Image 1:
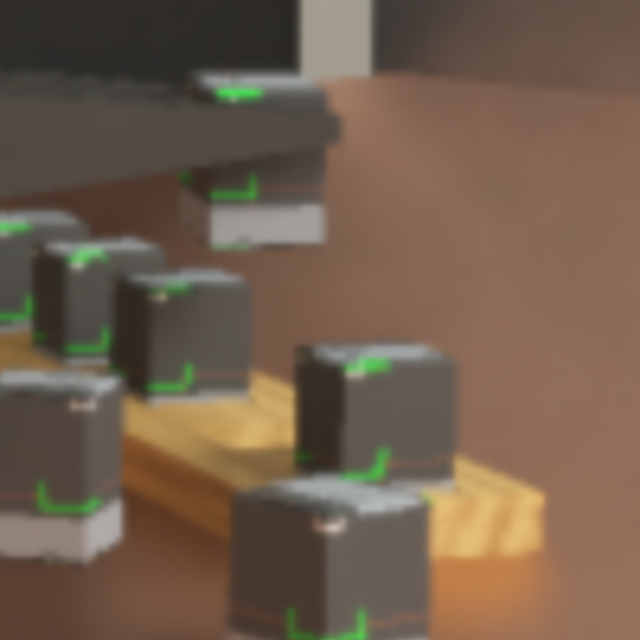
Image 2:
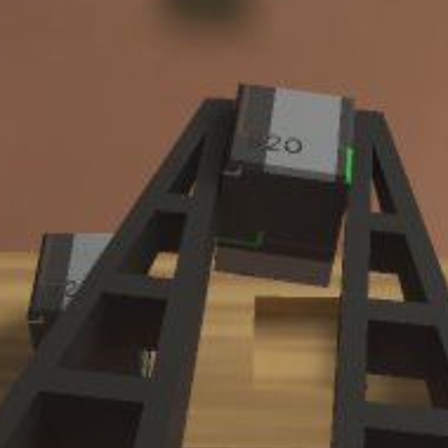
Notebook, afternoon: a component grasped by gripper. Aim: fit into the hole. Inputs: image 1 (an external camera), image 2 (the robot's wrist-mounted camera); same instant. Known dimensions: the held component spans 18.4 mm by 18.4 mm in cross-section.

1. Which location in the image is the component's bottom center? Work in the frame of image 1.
(249, 237)

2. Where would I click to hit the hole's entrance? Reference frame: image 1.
(270, 433)

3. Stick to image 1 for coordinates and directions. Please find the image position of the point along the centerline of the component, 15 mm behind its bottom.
(253, 145)

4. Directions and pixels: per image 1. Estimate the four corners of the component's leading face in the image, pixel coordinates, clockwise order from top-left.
(184, 227), (283, 225), (314, 247), (213, 249)

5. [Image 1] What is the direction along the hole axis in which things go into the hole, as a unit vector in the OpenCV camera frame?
[0.00, 0.98, 0.19]

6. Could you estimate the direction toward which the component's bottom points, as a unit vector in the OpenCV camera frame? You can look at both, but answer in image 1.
[-0.02, 0.96, 0.26]

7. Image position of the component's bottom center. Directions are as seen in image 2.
(275, 238)

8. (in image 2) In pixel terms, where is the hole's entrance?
(308, 341)

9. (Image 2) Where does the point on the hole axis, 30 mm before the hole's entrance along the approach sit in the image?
(316, 235)

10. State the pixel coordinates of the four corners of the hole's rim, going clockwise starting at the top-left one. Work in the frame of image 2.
(254, 296), (359, 297), (367, 390), (253, 388)

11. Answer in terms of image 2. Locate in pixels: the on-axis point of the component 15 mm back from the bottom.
(285, 176)

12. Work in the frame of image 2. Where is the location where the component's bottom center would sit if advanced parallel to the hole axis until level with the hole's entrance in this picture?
(271, 348)

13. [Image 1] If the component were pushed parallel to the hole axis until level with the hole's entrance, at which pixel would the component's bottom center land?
(245, 426)

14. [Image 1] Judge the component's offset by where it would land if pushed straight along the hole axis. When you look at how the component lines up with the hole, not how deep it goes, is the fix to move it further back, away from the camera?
No

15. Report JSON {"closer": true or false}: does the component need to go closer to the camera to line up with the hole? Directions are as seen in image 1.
{"closer": true}

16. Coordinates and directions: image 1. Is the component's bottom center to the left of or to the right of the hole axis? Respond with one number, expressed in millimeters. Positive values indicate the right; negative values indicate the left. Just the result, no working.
-4.1

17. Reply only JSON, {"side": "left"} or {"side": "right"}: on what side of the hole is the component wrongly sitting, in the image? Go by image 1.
{"side": "left"}

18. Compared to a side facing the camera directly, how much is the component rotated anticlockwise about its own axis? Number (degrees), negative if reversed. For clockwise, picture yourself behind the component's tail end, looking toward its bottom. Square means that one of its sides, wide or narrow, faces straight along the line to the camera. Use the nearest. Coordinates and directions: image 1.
17

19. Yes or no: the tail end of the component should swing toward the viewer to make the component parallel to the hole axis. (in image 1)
no

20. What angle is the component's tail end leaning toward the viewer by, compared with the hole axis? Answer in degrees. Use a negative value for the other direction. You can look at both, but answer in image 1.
4

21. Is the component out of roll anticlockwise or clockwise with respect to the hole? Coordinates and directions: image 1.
clockwise

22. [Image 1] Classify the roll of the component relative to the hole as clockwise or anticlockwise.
clockwise
